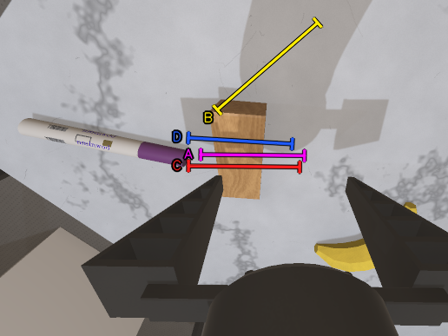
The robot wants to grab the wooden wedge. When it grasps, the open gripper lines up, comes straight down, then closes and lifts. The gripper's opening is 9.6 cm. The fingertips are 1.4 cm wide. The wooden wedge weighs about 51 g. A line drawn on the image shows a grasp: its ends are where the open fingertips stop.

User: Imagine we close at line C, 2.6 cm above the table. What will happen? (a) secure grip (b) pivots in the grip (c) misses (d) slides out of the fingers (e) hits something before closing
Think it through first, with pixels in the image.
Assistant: Open fingertips: [188, 165] and [299, 167]
Way in: clear.
Between the pads: nothing. They close 0.3 cm short of it.
Answer: c
